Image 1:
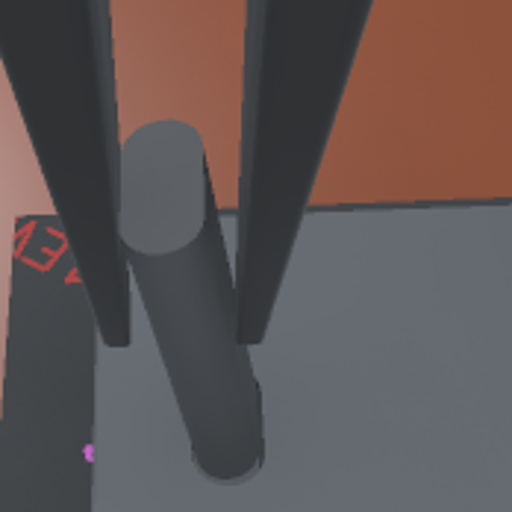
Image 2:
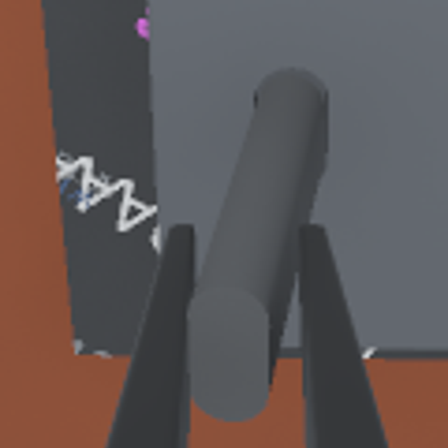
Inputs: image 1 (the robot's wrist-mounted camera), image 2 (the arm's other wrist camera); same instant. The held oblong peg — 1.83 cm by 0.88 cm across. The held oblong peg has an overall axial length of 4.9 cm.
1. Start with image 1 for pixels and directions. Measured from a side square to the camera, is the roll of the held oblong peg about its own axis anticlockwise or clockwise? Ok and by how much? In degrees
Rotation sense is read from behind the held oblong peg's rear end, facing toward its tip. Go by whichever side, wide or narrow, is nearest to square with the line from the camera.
clockwise, 12°
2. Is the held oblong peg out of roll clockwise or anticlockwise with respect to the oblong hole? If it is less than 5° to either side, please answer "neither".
neither
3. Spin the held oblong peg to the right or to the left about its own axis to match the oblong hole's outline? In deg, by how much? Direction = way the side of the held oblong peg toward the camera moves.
0°
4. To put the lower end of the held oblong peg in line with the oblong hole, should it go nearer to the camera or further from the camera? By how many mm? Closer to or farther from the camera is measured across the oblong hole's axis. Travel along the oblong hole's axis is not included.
further, 0.1 mm
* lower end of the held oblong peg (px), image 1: (226, 421)
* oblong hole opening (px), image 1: (227, 423)
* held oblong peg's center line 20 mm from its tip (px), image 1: (204, 340)
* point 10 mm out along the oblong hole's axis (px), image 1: (227, 386)
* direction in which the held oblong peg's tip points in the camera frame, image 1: [0.17, 0.51, 0.84]
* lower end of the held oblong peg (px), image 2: (290, 135)
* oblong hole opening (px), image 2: (291, 131)
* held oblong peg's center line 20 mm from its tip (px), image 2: (268, 214)
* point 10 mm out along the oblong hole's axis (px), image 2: (291, 170)
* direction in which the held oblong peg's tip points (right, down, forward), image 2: [0.16, -0.53, 0.83]
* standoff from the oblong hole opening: 0.8 mm
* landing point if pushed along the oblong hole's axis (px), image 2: (290, 132)
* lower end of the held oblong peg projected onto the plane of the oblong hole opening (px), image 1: (226, 423)
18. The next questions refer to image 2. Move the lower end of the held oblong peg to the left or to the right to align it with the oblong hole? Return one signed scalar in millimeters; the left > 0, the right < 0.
-0.1
